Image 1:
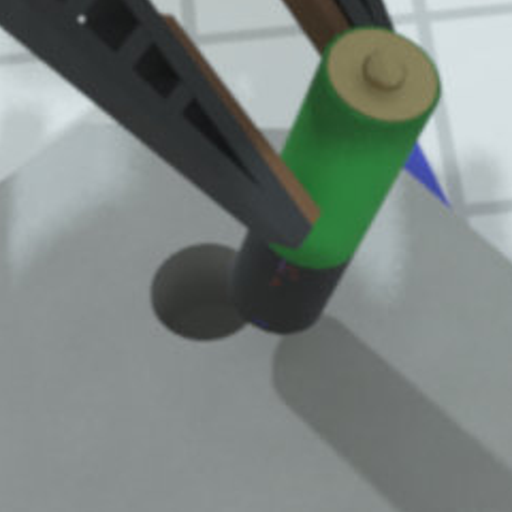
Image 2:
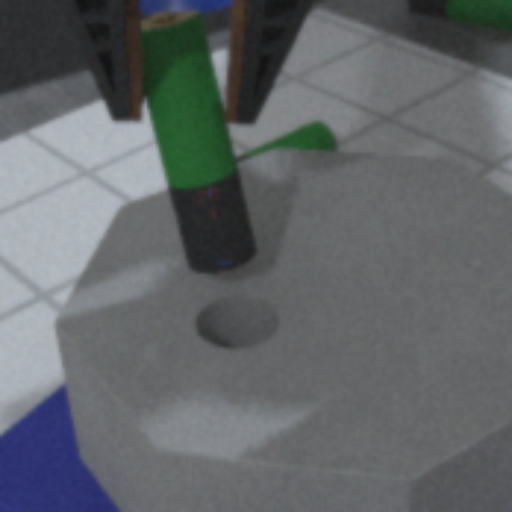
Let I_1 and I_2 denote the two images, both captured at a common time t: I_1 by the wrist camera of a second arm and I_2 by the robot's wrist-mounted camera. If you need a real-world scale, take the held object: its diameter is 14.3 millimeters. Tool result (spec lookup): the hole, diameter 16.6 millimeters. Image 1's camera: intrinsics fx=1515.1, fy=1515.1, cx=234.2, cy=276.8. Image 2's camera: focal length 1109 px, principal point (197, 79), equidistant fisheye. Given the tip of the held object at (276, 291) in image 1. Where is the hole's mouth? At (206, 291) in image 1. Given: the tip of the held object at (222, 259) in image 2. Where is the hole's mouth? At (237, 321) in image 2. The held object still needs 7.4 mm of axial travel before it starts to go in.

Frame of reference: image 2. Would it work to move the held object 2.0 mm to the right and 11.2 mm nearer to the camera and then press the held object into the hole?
No. Swing the held object's back end 9 degrees to the right and 13 degrees nearer to the camera, pivoting on its leading end. Then make that move, and push it straight in.
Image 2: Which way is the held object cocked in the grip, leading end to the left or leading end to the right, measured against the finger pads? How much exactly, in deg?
right, 14 degrees
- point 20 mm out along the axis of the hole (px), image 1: (196, 217)
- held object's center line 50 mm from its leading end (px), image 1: (382, 74)
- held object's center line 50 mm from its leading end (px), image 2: (164, 19)
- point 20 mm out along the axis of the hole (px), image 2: (231, 238)
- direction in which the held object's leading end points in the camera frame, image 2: [0.23, 0.95, 0.22]
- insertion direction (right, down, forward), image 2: [0.08, 0.89, 0.44]
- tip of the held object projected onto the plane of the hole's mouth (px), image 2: (225, 288)
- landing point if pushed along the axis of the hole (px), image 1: (278, 316)
